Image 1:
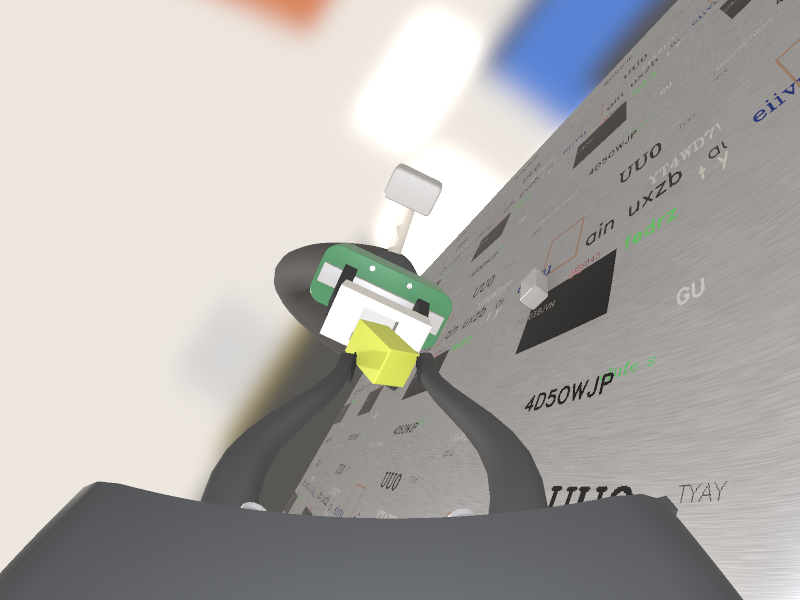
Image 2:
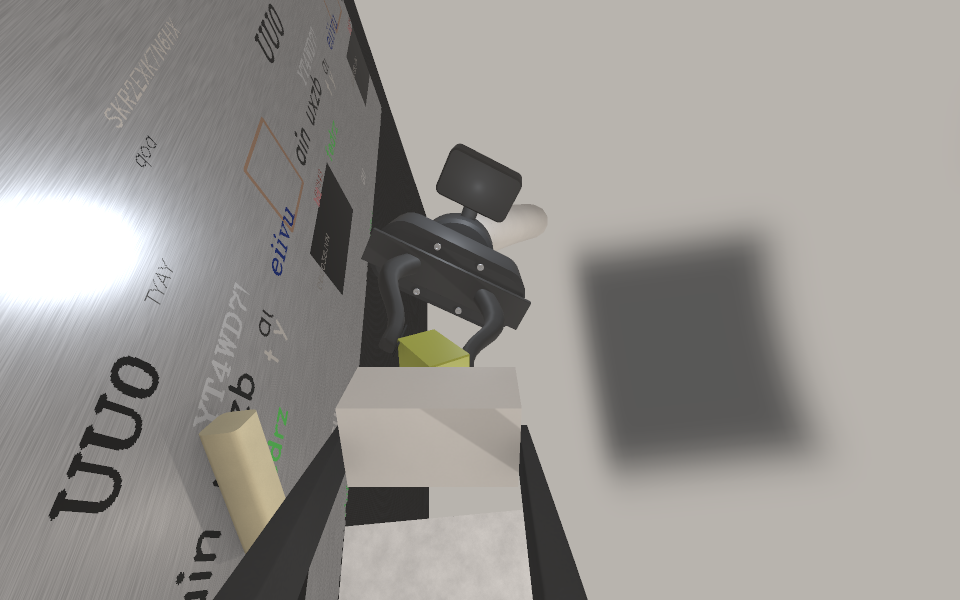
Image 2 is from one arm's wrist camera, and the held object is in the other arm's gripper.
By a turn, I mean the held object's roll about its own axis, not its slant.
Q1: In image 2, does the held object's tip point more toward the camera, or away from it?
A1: toward

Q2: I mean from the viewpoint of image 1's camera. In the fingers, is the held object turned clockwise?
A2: yes

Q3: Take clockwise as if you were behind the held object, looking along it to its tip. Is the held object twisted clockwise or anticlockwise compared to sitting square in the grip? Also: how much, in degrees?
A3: 31° clockwise
